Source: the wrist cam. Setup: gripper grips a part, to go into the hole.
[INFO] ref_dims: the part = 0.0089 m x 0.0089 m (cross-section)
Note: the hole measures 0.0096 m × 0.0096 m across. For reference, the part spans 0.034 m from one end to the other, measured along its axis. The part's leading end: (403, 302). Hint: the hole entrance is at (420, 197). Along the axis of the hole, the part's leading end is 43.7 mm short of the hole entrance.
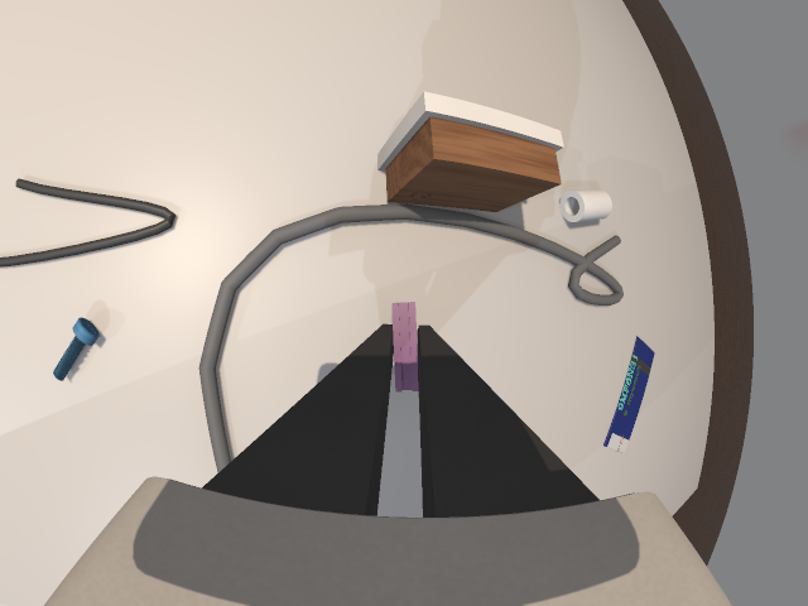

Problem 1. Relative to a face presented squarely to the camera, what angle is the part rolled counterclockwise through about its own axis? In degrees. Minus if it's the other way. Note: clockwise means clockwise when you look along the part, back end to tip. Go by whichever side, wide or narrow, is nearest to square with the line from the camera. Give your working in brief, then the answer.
Across its tip, its midline runs from (392, 303) to (415, 302)
Square to the camera, that would run from (392, 303) to (415, 302)
So it's rolled about 0°
=> 0
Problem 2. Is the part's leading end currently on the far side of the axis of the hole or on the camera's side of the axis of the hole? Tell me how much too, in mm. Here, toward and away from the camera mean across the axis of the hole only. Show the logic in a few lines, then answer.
Tip at (403, 302), hole at (420, 197)
Gap along the axis ≈ 43.7 mm
Pushed straight in, it lands at (398, 195)
Its miss has a component of 3.1 px towards the camera
Scale that way ≈ 0.78 px/mm
Offset = 3.1 / 0.78 = 4.0 mm
=> camera's side, 4.0 mm
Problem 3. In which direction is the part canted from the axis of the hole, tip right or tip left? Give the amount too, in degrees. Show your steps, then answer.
Tip at (403, 302)
30 mm back along its center line: (406, 378)
If it were straight, that would be at (407, 378)
The difference has a component of 0.3 px left
At about 2.54 px/mm, that's 0.3 / 2.54 = 0.1 mm
Its back end leans asin(0.1 / 30) = 0° that way
=> 0°
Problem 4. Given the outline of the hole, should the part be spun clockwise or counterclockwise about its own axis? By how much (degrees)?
clockwise, 22°
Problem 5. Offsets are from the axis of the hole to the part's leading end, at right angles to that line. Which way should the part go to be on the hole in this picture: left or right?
right
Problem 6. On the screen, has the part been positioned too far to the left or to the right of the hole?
It has been positioned too far to the left.
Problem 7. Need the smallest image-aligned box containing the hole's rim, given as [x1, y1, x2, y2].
[405, 192, 435, 201]
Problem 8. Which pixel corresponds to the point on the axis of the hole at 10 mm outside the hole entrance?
(421, 219)
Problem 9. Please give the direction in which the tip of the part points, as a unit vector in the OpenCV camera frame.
[-0.04, -1.00, 0.04]
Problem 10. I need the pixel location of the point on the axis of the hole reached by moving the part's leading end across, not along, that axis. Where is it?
(426, 301)
